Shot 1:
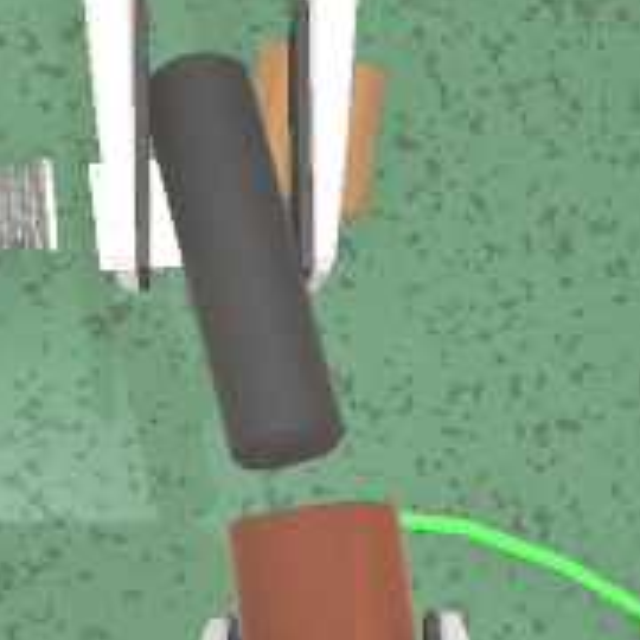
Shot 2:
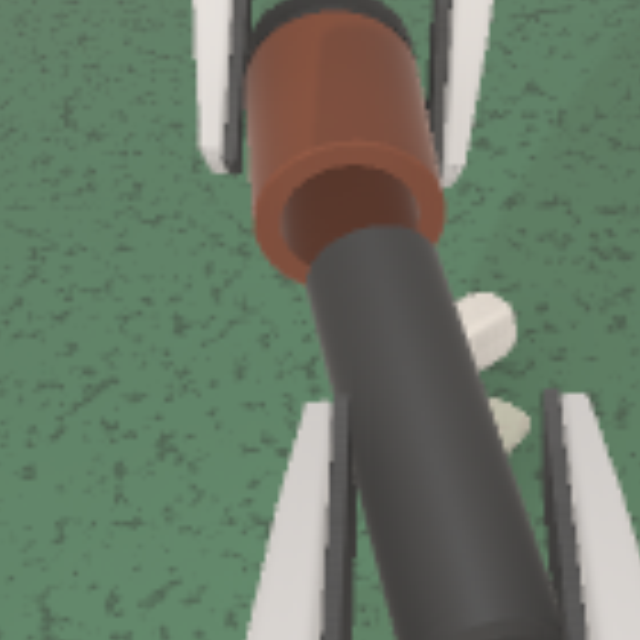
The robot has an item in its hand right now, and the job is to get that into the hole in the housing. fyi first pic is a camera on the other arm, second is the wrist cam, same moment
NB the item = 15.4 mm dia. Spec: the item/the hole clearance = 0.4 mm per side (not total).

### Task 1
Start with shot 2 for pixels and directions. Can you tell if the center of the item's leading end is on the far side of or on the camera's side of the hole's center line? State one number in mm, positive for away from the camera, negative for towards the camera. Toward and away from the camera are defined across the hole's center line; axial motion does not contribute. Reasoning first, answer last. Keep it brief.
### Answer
Shot 2: leading end at [371, 269], hole at [350, 221]
Shot 1: leading end at [290, 454], hole at [312, 516]
Let g be the gap along the axis, d the offset away from shot 2's camera, and s the offset to the right in shot 2
s ≈ 1.6 mm
In shot 2 it looks 5.7 mm out along the axis: 0.63 g + 0.78 d - 0.01 s = 5.7
In shot 1 it looks 8.3 mm out along the axis: 0.99 g - 0.12 d + 0.02 s = 8.3
Solving: g = 8.4 mm, d = 0.5 mm
Final answer: 0.5

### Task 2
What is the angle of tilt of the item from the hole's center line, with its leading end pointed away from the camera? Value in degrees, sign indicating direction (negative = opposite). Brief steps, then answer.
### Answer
Leading end at [371, 269]
30 mm back along its center line: [433, 475]
If it were straight, that would be at [400, 465]
The difference has a component of 16.9 px away from the camera
At about 6.86 px/mm, that's 16.9 / 6.86 = 2.5 mm
Its tail end leans asin(2.5 / 30) = 5° that way, so its leading end points towards the camera
Final answer: -5

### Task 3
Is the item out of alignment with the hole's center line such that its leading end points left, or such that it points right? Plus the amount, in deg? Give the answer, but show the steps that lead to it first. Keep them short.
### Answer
Leading end at [371, 269]
30 mm back along its center line: [433, 475]
If it were straight, that would be at [400, 465]
The difference has a component of 31.5 px right
At about 10.1 px/mm, that's 31.5 / 10.1 = 3.1 mm
Its tail end leans asin(3.1 / 30) = 6° that way, so its leading end points left
Final answer: 6° left
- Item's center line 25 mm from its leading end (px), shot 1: [244, 275]
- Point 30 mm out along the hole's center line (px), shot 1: [281, 290]
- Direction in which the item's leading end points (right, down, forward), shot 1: [0.25, 0.95, -0.16]
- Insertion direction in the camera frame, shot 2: [-0.13, -0.64, 0.75]
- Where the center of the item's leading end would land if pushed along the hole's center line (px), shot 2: [364, 222]
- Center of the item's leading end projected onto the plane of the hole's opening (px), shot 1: [299, 518]
